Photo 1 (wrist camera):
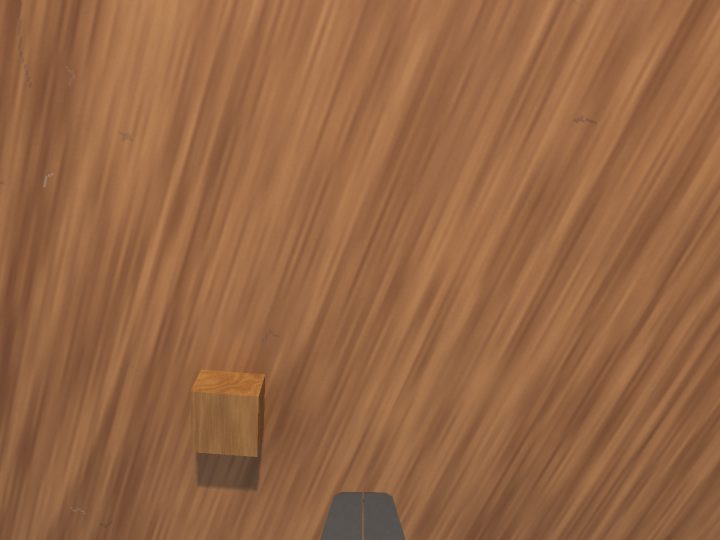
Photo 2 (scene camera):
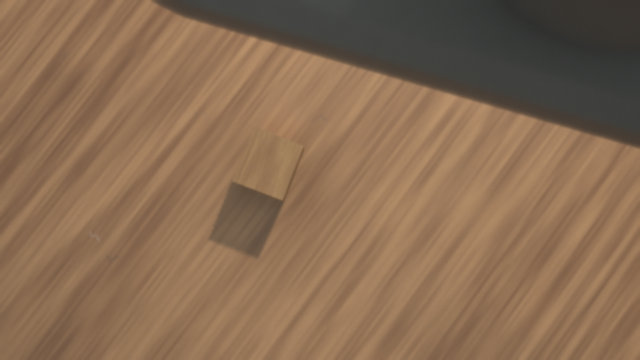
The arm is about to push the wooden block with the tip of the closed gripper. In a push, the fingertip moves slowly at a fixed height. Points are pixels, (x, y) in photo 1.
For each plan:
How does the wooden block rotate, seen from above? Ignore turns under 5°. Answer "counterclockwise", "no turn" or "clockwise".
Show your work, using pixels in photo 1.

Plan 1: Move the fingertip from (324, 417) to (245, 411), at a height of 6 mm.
Center of mass: (228, 412)
The line of the push goes through the center of mass.
That leaves almost no lever to turn it.
Answer: no turn
